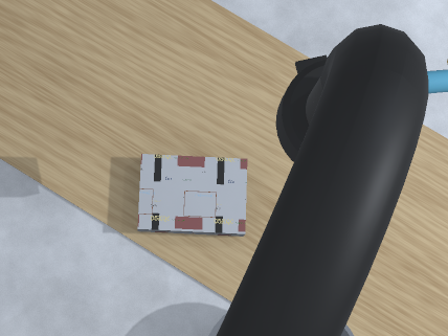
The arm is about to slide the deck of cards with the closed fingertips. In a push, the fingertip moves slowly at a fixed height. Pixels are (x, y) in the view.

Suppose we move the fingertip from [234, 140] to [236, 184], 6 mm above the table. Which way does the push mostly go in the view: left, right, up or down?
down

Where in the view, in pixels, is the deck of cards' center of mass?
[192, 195]

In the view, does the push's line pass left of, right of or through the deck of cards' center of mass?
Right of it

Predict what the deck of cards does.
It slides, and turns clockwise by about 30° (seen from above).
